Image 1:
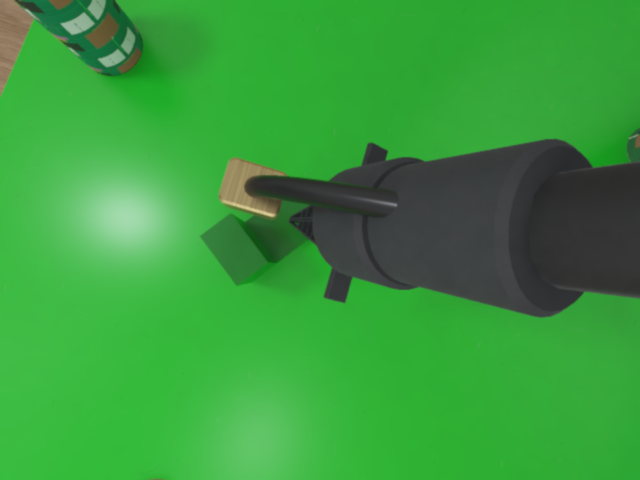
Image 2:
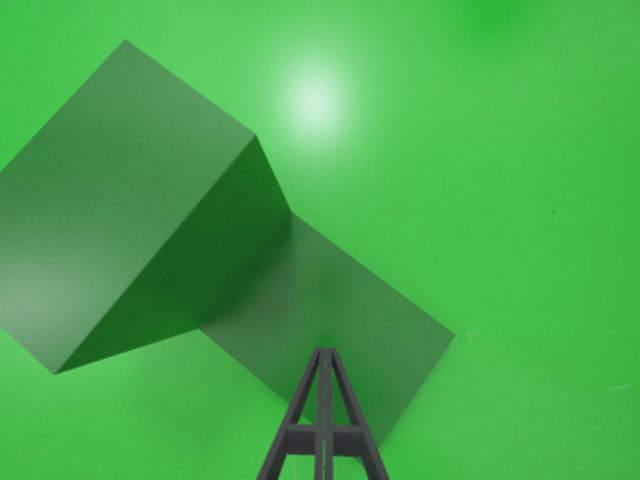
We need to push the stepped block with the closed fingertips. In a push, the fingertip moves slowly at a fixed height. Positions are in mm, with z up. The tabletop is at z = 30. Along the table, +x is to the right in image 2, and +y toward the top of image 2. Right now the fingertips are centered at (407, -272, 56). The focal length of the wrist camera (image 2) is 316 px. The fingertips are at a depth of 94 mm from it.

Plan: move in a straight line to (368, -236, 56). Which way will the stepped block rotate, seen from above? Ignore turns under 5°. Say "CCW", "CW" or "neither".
neither

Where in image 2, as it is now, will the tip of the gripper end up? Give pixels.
(201, 235)
